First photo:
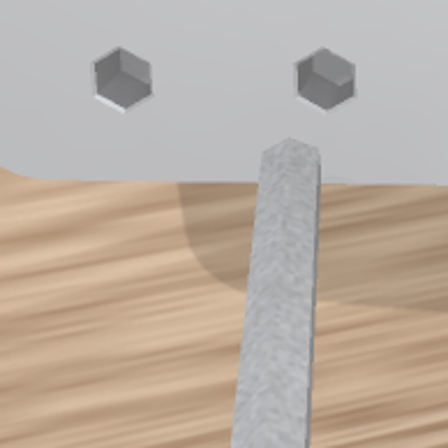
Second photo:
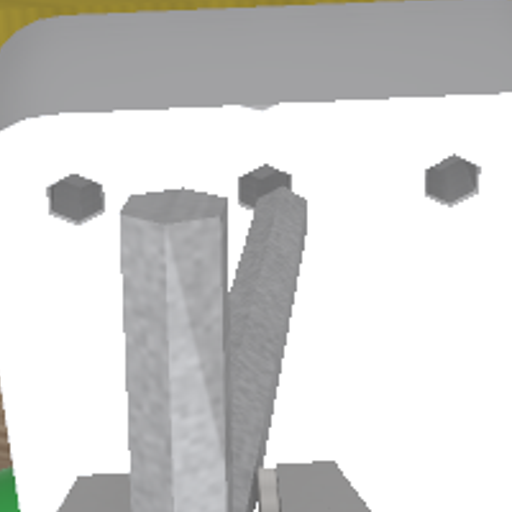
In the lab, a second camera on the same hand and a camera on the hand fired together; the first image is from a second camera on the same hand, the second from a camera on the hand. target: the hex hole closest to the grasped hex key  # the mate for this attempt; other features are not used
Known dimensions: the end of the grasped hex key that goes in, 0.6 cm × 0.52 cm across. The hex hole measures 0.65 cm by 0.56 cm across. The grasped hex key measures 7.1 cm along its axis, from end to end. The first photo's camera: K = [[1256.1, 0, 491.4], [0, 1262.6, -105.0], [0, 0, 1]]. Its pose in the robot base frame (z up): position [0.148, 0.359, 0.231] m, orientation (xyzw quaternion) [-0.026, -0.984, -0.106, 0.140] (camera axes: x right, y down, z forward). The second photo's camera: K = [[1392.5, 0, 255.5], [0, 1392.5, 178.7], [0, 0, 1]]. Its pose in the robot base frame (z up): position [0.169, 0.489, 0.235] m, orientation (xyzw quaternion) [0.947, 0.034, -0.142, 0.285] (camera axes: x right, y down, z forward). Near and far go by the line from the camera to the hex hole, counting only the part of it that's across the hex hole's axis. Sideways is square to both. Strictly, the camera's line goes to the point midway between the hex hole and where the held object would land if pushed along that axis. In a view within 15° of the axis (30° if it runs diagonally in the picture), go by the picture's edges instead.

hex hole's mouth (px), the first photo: [324, 81]
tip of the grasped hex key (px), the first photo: [291, 160]
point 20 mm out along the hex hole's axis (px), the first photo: [276, 167]
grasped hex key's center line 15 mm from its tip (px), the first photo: [283, 279]
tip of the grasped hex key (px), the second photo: [283, 212]
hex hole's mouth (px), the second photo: [265, 190]
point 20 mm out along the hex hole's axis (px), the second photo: [279, 303]
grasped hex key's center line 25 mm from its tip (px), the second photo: [260, 306]
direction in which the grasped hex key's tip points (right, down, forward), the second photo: [0.10, -0.30, 0.95]
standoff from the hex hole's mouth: 10.0 mm
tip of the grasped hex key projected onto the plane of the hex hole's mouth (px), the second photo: [275, 160]
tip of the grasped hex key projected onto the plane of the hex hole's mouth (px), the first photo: [314, 118]
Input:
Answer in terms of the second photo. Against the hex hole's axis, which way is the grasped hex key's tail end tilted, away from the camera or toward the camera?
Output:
toward
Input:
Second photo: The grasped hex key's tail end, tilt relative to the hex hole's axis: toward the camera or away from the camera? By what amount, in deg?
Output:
17° toward
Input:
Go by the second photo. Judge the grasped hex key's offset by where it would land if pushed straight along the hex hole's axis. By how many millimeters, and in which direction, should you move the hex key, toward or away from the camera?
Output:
3.8 mm away from the camera
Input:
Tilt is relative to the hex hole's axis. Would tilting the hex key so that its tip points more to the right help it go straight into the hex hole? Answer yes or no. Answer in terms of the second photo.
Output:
no
